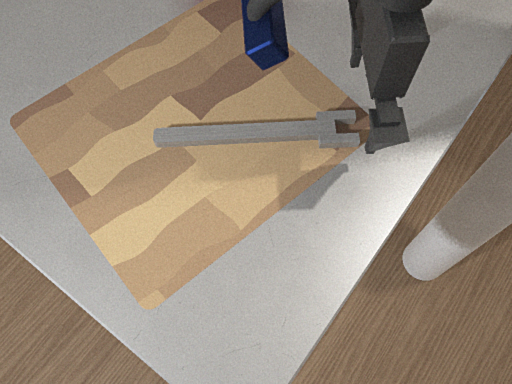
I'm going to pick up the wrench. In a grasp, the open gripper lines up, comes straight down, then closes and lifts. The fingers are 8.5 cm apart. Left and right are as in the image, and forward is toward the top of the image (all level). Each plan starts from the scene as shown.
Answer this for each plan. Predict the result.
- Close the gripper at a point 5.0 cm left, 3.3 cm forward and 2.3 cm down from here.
A finger hits the wrench on the way in.
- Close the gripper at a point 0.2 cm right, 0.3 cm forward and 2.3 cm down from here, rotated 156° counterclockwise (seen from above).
It slips out as the fingers close.
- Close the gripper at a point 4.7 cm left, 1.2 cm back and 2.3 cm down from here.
It's held firmly, and lifts cleanly.
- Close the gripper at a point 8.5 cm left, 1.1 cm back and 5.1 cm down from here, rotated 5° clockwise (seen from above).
A finger hits the table on the way in.
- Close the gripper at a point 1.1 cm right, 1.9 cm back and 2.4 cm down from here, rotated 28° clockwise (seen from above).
The fingers miss it, and close on air.
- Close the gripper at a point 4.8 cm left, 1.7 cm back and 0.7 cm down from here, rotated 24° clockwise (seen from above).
The fingers miss it, and close on air.
